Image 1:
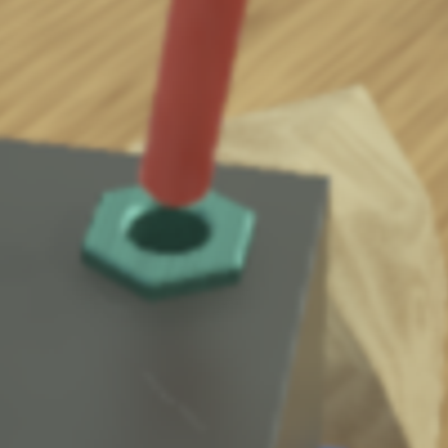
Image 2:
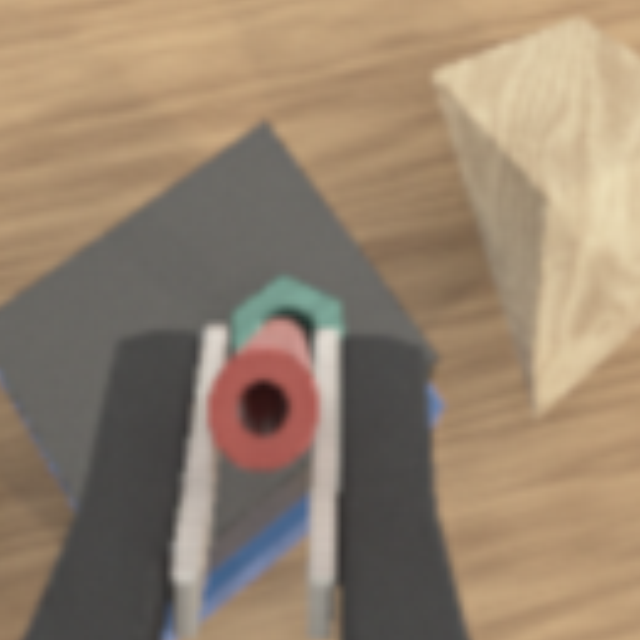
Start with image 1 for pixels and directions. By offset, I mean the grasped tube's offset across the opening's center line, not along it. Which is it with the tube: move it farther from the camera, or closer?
Move it farther from the camera, 2.4 mm.
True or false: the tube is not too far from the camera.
True
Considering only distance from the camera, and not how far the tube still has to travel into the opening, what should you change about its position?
Move it farther from the camera
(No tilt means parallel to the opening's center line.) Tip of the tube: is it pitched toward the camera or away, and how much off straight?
Away, 8°
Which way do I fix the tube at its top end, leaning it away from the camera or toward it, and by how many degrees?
Away from the camera, 8°
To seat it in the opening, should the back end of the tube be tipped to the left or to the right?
left
